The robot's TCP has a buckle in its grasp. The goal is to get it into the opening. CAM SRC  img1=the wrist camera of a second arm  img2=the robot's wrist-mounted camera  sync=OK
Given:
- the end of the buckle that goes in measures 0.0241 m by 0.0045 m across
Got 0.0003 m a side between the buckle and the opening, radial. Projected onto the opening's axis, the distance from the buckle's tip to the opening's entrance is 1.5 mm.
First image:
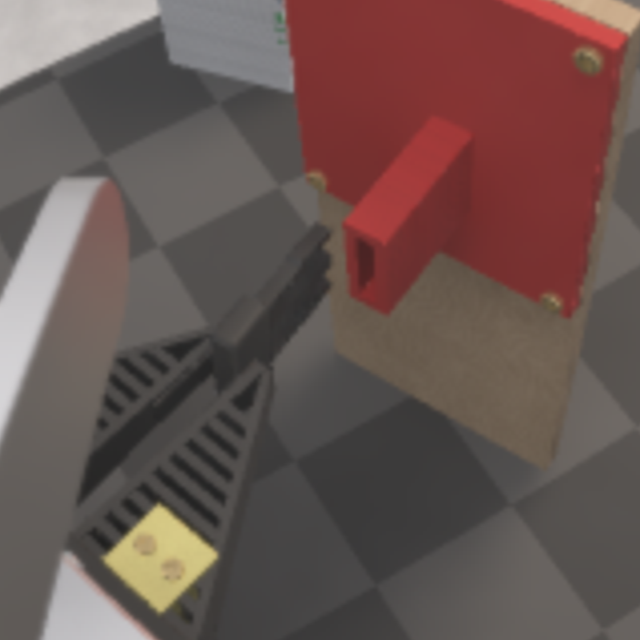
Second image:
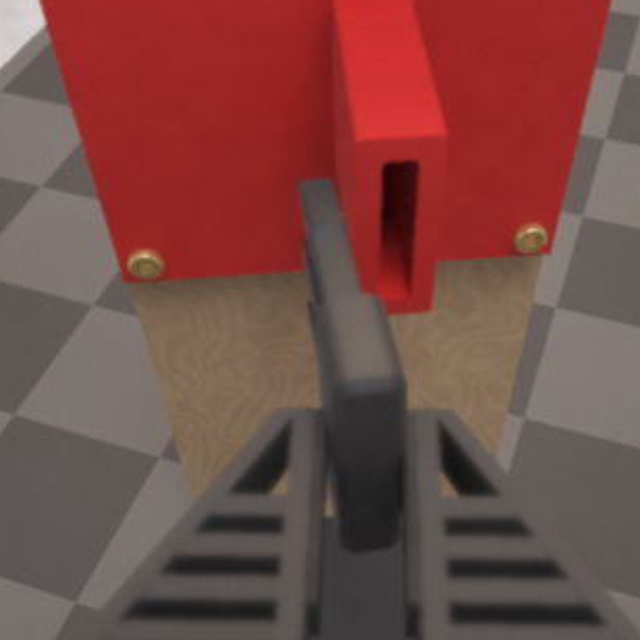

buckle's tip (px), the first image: [324, 255]
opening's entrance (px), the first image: [366, 271]
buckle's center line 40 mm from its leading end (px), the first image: [230, 372]
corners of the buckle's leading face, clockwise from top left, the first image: [316, 221], [332, 228], [332, 287], [316, 280]
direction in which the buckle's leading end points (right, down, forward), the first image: [0.52, -0.65, 0.56]
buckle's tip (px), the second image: [319, 250]
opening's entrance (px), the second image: [397, 235]
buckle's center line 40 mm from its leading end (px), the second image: [368, 463]
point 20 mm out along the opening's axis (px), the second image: [417, 340]
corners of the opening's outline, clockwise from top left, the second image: [382, 161], [420, 159], [410, 298], [378, 300]
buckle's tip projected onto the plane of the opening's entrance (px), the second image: [318, 242]
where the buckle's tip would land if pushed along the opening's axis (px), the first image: [327, 250]

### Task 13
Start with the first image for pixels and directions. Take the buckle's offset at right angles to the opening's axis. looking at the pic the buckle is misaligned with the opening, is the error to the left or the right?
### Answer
to the left

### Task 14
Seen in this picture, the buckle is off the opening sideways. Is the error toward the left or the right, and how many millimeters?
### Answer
Toward the left, 10.1 mm

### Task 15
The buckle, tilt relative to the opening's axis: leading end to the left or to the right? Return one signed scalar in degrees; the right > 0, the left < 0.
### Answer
-1

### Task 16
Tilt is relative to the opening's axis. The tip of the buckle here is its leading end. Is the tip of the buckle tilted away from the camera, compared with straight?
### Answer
Yes

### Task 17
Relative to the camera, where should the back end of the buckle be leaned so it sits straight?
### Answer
Away from the camera

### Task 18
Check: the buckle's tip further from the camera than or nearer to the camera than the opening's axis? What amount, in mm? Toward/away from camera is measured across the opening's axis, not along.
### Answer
further, 4.7 mm

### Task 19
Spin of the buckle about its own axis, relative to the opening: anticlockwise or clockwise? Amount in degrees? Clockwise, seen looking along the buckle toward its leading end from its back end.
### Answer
0°

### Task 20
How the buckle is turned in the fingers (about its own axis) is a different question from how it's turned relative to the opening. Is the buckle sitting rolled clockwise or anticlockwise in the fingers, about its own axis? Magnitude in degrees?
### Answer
anticlockwise, 1°

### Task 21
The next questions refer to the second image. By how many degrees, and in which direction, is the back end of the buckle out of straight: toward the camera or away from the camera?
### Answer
6°, toward the camera

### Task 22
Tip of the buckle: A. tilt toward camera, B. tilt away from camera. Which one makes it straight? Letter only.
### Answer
A
